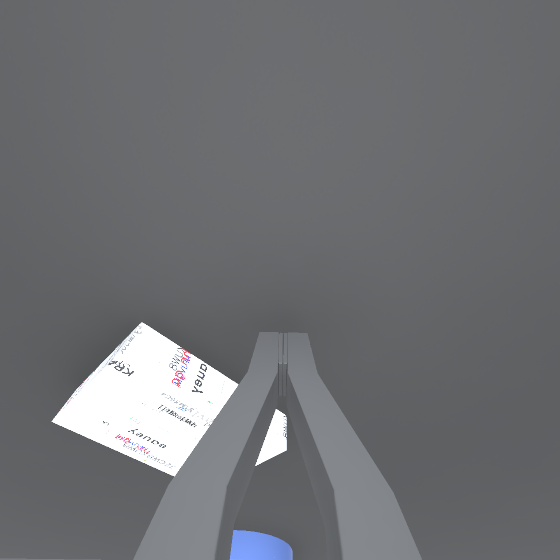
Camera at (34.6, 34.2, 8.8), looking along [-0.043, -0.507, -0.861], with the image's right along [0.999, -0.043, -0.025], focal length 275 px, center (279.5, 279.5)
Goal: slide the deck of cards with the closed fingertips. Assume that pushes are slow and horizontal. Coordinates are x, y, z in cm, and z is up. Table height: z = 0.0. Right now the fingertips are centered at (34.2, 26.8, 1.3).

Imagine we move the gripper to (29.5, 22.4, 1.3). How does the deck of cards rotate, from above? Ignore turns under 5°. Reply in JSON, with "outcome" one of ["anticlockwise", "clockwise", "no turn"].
{"outcome": "no turn"}

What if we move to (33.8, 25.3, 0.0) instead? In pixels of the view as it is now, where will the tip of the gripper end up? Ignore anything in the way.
(274, 353)
